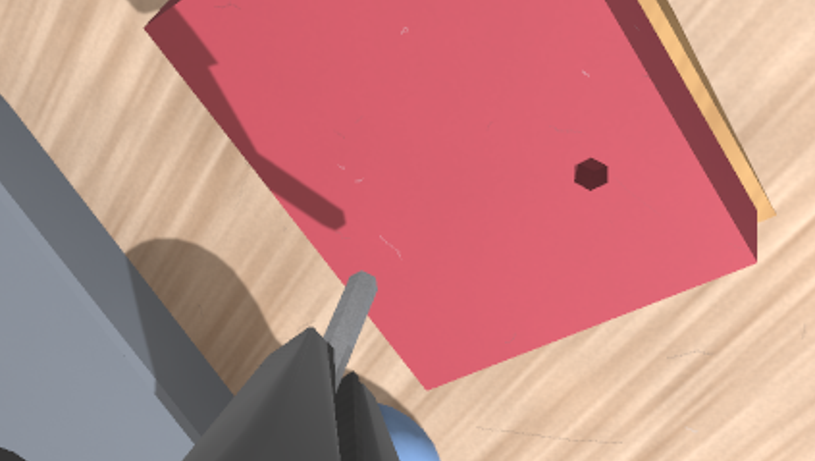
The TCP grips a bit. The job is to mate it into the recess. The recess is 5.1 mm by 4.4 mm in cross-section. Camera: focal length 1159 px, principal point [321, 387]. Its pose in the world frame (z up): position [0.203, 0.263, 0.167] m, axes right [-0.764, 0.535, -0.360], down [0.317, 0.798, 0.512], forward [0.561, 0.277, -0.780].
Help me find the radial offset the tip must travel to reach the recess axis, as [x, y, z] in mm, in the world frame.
[-33.6, 3.6, -0.6]

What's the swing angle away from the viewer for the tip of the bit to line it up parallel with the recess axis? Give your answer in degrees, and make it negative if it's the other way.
1

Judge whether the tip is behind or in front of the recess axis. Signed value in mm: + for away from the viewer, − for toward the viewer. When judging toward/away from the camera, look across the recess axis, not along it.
22

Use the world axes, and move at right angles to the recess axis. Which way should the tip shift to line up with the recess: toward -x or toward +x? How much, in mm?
-x, 34 mm

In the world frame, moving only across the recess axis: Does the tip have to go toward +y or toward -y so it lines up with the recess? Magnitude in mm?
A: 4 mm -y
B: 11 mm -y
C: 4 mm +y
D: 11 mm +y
C

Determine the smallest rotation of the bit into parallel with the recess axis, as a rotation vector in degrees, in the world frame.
[1, -1, 0]

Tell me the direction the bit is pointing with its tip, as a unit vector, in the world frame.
[-0.02, -0.18, -0.98]
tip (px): [364, 281]
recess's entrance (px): [590, 174]
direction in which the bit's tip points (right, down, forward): [0.27, -0.65, 0.71]

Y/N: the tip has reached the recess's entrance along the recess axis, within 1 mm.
no
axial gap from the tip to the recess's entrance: 8 mm
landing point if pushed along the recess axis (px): [377, 249]
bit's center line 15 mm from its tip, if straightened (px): [337, 345]
